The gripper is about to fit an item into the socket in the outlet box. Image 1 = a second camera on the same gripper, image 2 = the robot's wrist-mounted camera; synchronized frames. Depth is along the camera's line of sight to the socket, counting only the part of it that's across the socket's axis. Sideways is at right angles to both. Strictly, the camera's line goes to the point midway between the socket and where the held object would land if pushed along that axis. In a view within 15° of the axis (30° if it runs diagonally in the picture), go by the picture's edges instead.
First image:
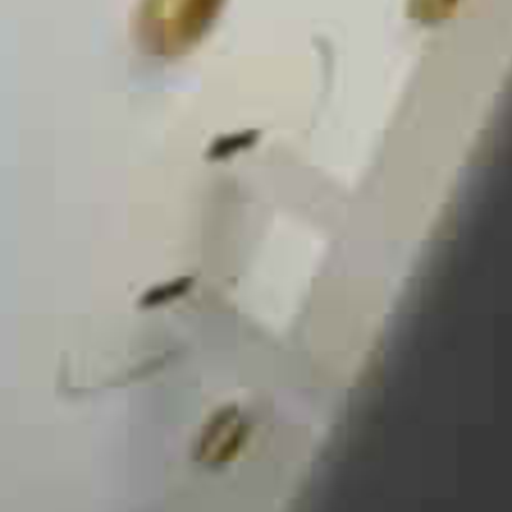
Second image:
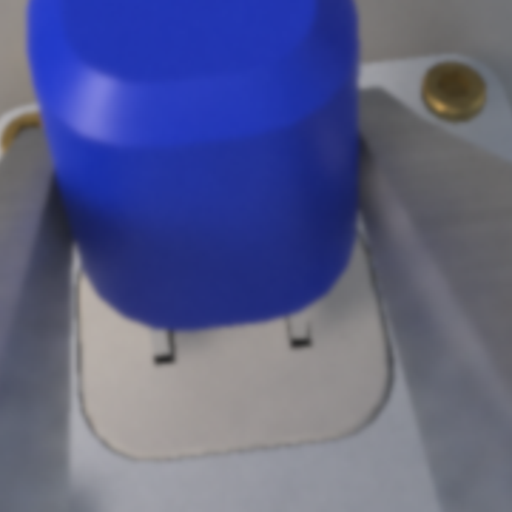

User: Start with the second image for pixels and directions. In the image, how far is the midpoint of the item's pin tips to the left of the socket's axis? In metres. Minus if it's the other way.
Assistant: 0.0001
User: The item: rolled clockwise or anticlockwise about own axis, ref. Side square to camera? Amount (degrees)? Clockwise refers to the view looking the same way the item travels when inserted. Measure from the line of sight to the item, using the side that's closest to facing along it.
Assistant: 0°
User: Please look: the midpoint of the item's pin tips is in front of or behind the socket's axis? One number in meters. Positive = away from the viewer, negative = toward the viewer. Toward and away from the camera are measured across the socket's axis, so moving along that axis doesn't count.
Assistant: -0.0002
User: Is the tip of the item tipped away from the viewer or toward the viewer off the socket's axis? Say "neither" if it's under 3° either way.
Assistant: neither
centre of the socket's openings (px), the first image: (200, 219)
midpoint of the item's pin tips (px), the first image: (213, 228)
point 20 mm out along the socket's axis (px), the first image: (426, 374)
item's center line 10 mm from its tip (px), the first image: (324, 305)
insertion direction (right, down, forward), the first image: [-0.81, -0.45, 0.37]
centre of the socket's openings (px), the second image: (228, 320)
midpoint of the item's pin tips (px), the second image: (227, 315)
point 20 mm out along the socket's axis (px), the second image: (214, 204)
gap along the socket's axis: 0.0013 m
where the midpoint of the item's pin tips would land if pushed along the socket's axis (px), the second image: (228, 322)
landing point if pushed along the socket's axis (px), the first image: (199, 218)
